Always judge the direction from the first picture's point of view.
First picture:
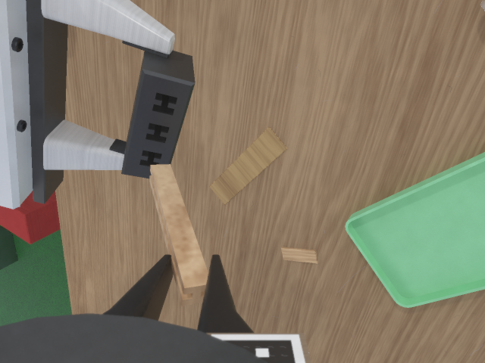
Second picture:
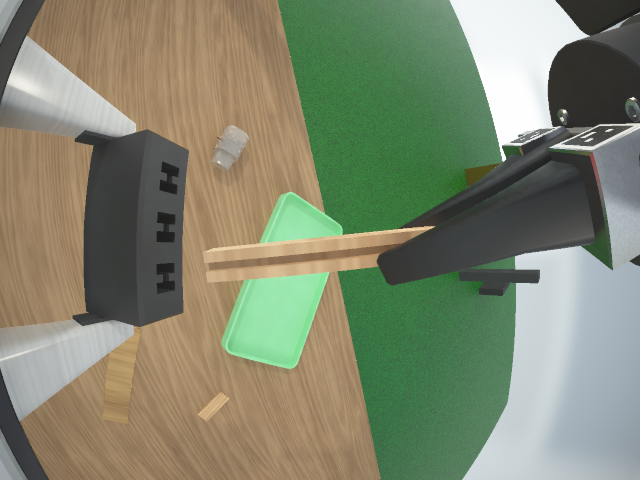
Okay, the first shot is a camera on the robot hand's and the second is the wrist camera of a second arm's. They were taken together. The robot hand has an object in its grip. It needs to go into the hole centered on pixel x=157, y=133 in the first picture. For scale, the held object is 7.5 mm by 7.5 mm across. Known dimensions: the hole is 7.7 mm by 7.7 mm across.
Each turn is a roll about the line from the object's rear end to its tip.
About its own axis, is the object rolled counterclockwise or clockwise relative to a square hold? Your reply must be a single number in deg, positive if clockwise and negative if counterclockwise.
+11.4
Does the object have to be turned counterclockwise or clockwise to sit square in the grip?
Counterclockwise
